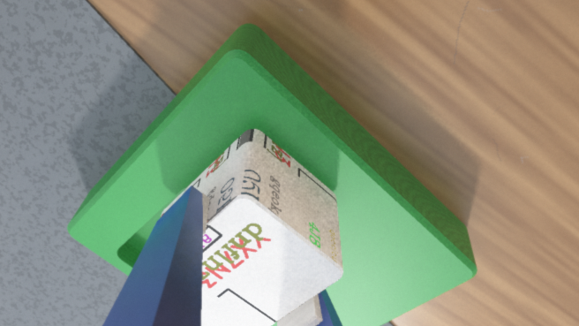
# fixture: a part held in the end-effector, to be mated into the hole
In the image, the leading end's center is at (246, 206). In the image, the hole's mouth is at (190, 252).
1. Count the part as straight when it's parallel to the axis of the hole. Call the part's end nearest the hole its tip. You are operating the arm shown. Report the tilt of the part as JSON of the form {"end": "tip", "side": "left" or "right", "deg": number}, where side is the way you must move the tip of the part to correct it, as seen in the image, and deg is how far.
{"end": "tip", "side": "right", "deg": 4}
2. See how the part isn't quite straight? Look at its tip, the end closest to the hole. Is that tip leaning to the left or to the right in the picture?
Left
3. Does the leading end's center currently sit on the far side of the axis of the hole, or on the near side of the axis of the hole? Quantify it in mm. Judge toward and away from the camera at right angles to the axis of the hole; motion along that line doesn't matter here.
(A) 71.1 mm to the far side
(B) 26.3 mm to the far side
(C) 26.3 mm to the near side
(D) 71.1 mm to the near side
C
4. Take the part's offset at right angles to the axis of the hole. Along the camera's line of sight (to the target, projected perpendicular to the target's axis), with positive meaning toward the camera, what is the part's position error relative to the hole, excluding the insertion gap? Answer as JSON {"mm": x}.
{"mm": 26.3}
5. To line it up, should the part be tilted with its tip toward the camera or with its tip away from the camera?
Tilt it 3° with its tip toward the camera.
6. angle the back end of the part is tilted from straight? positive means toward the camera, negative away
+3°
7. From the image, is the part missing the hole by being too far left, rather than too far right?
No
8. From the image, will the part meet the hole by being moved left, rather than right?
Yes
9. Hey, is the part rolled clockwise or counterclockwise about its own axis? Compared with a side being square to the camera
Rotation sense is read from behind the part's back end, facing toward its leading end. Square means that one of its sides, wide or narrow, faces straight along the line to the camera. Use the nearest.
Clockwise
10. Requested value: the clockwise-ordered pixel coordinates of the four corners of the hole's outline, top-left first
(112, 254), (188, 183), (273, 250), (191, 308)
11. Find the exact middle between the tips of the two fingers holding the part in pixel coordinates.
(244, 253)
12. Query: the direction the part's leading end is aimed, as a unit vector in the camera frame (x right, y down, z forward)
[0.08, -0.60, 0.79]
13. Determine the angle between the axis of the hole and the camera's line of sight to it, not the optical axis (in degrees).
45°
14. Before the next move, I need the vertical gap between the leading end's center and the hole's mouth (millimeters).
3.7 mm
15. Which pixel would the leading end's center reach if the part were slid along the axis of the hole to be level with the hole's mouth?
(249, 198)
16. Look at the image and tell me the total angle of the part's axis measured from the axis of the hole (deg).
5°
